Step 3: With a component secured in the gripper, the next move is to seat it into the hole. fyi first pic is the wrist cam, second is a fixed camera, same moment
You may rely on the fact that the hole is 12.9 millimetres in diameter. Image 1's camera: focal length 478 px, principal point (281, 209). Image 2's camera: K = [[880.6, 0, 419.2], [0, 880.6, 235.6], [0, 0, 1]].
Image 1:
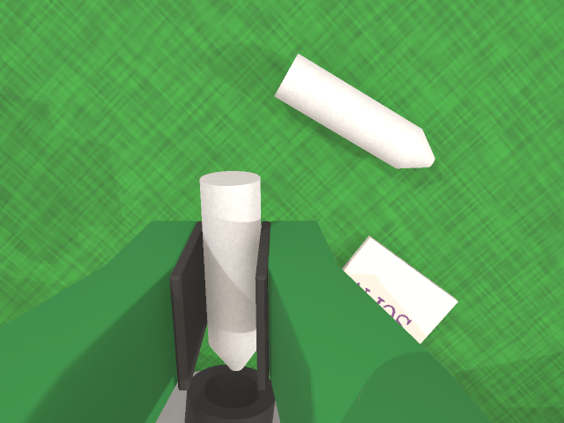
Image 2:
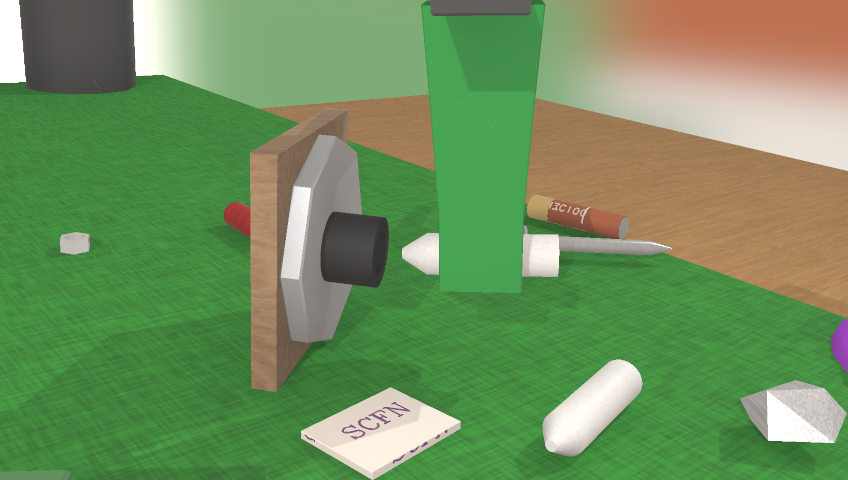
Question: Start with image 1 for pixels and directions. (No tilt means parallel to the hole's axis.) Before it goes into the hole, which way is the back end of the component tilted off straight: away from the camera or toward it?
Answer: The back end is tilted 4° toward the camera.

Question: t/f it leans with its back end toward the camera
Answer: true

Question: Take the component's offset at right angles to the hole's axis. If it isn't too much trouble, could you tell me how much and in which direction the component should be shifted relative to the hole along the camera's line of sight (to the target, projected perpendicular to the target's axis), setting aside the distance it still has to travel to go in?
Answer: 1 mm away from the camera

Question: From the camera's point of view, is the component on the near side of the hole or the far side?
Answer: The near side.

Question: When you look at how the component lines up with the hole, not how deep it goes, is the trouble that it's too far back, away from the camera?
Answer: No

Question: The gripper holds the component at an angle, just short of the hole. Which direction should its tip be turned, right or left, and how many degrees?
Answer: Left, 7 degrees

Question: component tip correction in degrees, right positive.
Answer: -7

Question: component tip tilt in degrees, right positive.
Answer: 7
